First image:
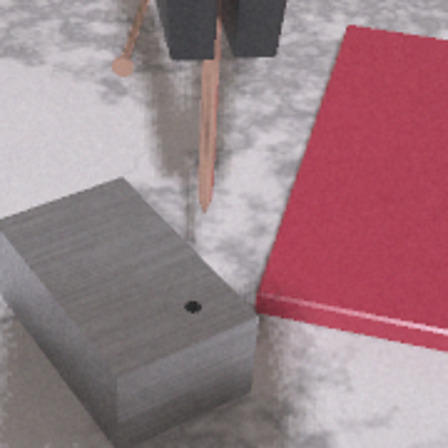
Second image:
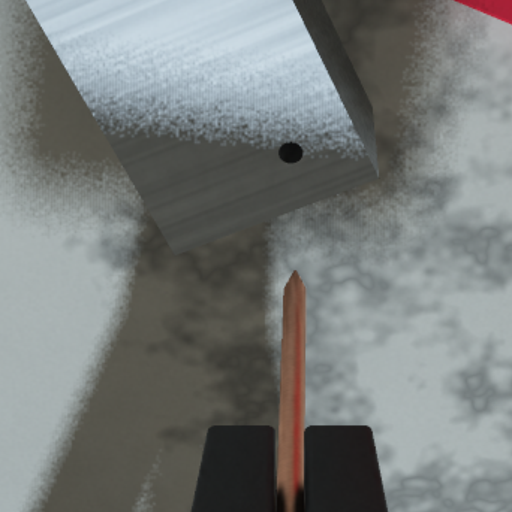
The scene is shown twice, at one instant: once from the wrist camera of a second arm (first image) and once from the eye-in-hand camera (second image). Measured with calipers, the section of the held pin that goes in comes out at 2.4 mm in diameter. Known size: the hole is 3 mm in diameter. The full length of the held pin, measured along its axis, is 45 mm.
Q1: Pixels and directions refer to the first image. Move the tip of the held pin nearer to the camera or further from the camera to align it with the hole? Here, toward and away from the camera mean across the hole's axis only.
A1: Further
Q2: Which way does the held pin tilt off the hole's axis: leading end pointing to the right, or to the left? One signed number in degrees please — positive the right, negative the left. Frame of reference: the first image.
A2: 1
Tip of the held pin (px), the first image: [204, 213]
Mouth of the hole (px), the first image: [193, 307]
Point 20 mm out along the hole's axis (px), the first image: [197, 214]
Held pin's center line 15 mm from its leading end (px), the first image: [207, 133]
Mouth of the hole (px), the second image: [290, 152]
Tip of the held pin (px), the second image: [295, 271]
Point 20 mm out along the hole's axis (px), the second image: [289, 244]
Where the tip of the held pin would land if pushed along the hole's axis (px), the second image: [296, 169]
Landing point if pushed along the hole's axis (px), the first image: [198, 315]
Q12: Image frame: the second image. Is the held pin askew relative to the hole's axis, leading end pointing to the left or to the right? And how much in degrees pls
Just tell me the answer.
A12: 1° right
